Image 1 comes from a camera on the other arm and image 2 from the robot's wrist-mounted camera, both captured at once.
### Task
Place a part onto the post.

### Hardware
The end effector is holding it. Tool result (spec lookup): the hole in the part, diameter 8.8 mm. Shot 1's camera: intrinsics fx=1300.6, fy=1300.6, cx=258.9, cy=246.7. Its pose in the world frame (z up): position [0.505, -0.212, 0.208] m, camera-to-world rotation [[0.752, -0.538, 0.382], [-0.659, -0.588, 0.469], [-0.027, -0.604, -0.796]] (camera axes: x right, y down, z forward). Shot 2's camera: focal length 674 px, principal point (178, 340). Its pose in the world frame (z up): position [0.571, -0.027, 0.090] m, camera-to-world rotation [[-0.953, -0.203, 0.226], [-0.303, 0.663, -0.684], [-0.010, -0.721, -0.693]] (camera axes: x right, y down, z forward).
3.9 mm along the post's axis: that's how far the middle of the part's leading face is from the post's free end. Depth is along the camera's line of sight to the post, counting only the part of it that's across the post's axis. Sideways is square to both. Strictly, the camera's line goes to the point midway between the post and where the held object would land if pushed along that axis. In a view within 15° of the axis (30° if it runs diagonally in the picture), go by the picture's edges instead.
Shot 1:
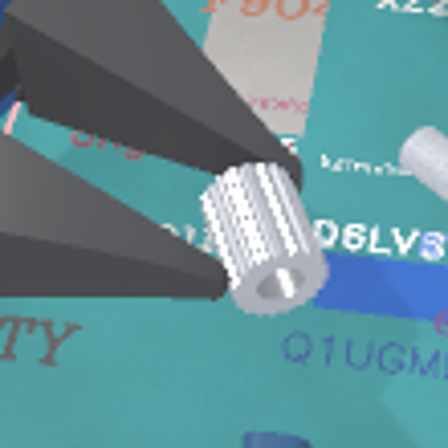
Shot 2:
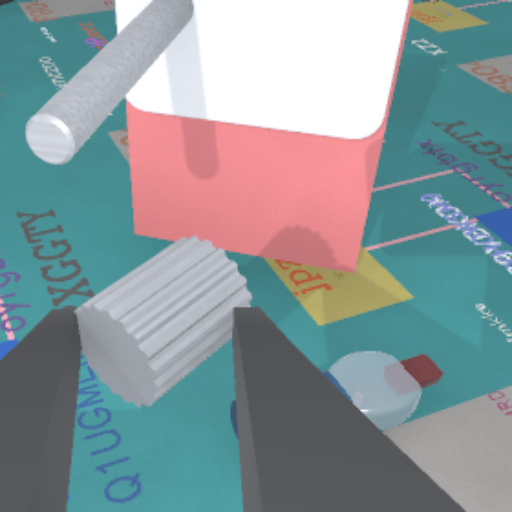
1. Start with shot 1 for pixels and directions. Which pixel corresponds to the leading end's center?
(281, 284)
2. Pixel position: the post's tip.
(414, 144)
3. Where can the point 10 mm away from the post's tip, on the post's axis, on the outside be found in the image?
(373, 113)
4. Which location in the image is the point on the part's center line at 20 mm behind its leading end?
(249, 202)
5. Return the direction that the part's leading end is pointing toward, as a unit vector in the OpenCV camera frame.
[0.28, 0.75, -0.60]
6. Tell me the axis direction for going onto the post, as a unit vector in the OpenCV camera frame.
[0.66, 0.59, -0.47]
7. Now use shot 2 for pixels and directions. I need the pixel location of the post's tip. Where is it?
(48, 141)
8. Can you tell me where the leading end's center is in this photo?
(209, 285)
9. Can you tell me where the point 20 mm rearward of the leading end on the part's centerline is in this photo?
(121, 351)
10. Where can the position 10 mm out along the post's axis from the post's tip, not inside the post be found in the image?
(18, 173)
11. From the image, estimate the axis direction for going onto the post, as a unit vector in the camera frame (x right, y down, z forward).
[0.30, -0.66, 0.68]
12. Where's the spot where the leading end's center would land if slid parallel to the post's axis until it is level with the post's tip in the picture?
(215, 271)
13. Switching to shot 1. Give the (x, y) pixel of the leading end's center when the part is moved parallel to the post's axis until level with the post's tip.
(295, 297)
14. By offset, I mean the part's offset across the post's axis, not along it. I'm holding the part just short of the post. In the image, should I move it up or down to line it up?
up
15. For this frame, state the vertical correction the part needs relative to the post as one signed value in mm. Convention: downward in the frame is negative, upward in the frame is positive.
+33.6 mm
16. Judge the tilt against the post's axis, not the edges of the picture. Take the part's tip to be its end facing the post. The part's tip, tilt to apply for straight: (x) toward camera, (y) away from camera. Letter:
y
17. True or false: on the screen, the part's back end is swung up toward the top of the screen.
True
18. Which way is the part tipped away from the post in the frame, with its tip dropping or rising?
dropping
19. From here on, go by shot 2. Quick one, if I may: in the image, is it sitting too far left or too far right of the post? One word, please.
right
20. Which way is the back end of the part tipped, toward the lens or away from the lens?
Away from the lens
